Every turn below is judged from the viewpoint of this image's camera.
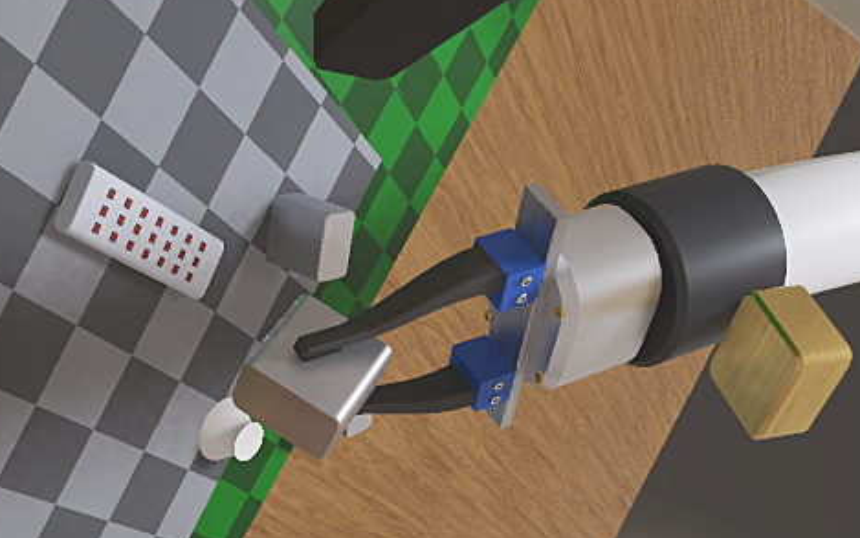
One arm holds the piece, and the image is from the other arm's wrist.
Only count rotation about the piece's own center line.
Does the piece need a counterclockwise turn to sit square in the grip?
yes
